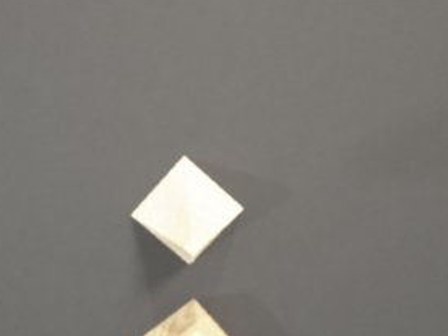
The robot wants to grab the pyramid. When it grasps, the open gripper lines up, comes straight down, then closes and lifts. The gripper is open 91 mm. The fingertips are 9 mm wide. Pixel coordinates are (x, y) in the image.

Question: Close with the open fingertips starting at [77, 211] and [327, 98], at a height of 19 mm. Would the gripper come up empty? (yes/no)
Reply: yes
